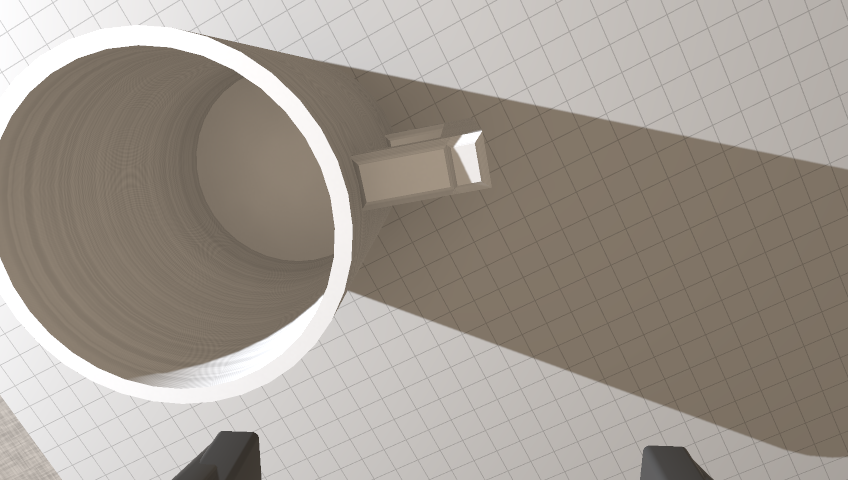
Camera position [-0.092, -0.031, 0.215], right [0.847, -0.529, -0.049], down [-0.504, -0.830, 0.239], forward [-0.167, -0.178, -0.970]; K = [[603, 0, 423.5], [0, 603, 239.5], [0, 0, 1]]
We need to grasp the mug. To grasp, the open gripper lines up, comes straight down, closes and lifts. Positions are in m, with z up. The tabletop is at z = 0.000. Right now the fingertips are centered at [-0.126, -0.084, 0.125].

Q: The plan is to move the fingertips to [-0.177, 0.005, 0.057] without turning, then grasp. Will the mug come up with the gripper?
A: Yes

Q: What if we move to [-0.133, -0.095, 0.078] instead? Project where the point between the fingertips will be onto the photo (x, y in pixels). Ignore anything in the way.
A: [448, 402]

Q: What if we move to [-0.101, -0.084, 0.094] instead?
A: [547, 331]

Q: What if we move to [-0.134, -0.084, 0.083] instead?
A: [418, 379]

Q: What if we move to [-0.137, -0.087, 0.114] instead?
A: [408, 472]

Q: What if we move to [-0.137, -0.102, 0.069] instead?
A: [450, 412]
